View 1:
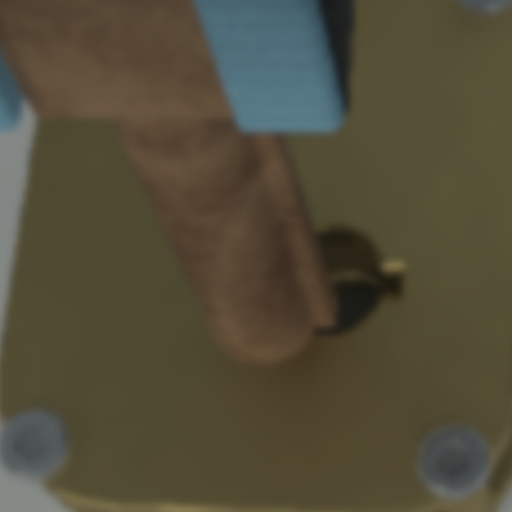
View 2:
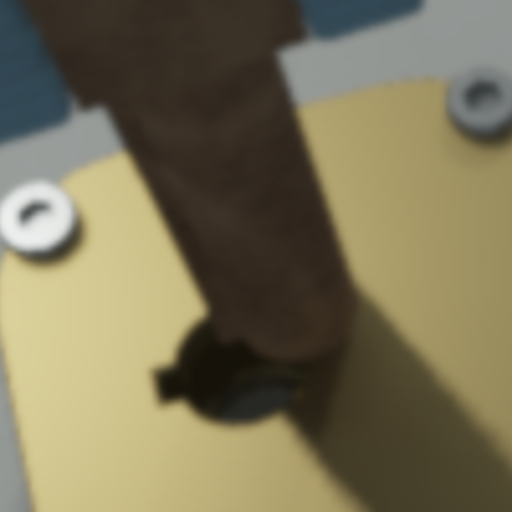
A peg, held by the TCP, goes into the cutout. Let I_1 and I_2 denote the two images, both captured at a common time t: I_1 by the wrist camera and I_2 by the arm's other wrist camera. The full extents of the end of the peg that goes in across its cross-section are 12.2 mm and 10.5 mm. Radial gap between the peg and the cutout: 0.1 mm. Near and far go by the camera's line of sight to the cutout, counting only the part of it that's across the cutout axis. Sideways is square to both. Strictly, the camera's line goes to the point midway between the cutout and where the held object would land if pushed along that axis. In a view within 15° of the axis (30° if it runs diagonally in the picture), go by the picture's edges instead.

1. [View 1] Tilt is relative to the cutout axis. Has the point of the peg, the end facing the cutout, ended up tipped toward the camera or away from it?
Toward the camera

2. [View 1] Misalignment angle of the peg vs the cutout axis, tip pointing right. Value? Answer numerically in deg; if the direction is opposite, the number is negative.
-3

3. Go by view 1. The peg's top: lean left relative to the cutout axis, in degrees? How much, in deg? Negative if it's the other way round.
-3

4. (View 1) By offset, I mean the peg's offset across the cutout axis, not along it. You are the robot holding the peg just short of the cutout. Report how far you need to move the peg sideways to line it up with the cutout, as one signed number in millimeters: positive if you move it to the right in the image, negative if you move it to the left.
+7 mm

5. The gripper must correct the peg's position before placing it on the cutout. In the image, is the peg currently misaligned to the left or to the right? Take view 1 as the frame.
To the left
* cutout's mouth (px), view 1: [327, 279]
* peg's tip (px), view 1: [264, 313]
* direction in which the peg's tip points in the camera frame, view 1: [0.00, 0.41, 0.91]
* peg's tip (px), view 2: [296, 303]
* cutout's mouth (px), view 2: [240, 364]
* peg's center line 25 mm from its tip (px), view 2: [247, 180]
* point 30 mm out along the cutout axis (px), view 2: [175, 200]
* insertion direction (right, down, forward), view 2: [-0.01, 0.46, 0.89]
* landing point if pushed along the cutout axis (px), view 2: [297, 305]
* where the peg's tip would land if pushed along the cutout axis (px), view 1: [265, 315]

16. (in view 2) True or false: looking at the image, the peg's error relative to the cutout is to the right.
True

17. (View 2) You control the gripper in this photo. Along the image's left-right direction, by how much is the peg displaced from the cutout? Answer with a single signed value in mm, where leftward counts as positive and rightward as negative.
-6 mm
